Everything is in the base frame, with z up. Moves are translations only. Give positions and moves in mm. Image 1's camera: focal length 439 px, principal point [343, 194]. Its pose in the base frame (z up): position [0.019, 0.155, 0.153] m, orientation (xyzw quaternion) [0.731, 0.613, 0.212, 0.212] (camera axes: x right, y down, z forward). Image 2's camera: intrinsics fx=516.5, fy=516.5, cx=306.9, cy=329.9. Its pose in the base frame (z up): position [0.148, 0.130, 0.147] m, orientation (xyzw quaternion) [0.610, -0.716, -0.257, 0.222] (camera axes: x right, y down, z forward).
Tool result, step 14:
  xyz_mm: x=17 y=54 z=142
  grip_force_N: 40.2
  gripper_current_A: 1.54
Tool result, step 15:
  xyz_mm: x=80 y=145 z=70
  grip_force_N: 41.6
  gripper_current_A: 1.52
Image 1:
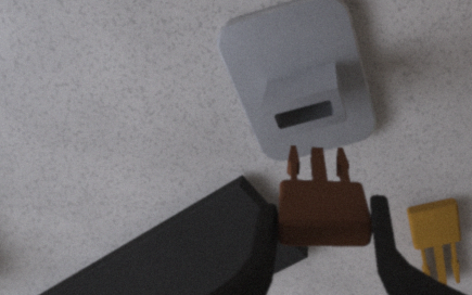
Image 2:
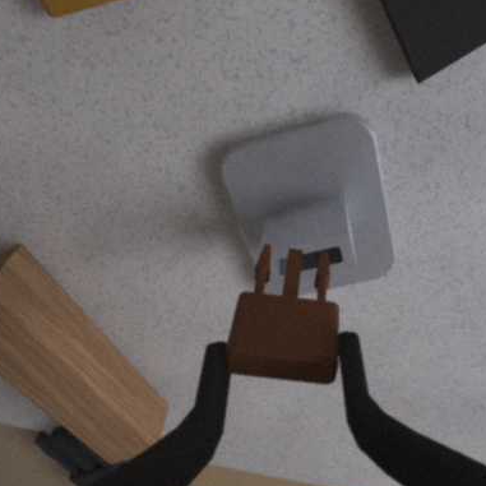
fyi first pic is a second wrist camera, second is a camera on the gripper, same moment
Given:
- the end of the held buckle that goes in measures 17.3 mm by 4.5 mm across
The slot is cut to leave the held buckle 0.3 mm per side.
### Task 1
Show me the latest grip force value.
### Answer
41.6 N
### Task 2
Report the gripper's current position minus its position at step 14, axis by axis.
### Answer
x=63 y=91 z=-72
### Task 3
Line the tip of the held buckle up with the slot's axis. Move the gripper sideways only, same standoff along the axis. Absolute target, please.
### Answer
x=72 y=143 z=70
